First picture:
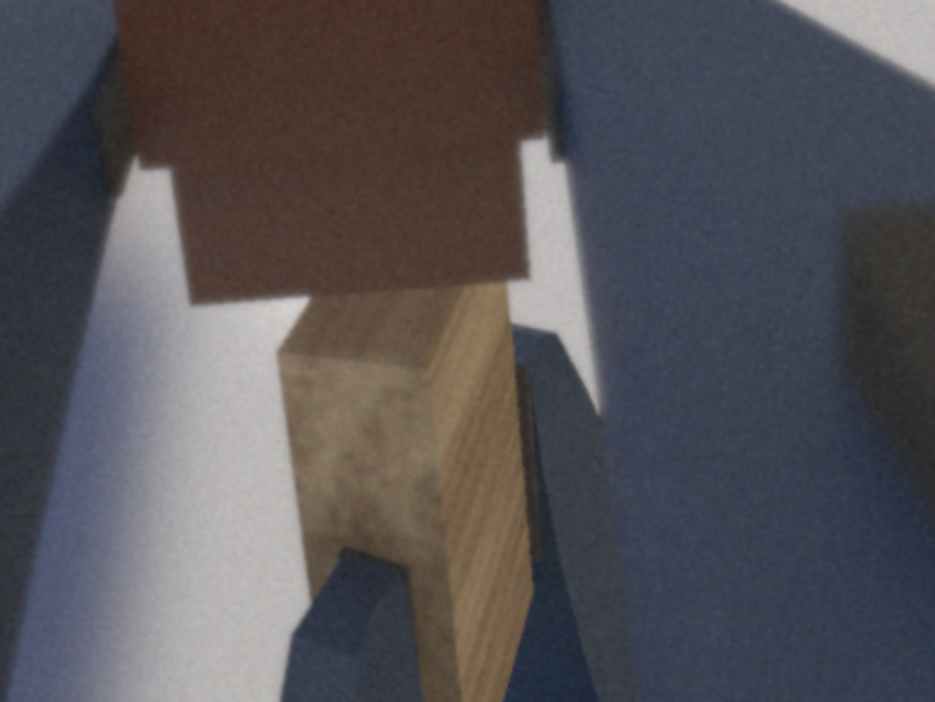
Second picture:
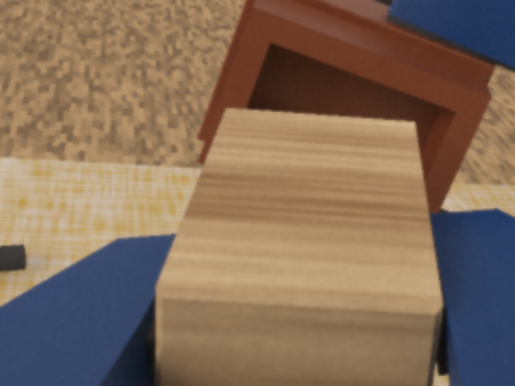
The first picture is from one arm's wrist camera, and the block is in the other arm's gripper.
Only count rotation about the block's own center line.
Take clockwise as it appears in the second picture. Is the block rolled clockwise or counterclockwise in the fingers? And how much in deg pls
Clockwise, 9 degrees
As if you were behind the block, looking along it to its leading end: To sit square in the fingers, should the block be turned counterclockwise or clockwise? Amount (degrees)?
Counterclockwise, 9 degrees
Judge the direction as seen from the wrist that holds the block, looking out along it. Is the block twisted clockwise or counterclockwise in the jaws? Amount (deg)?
Clockwise, 9 degrees
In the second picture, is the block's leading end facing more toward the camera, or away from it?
Away
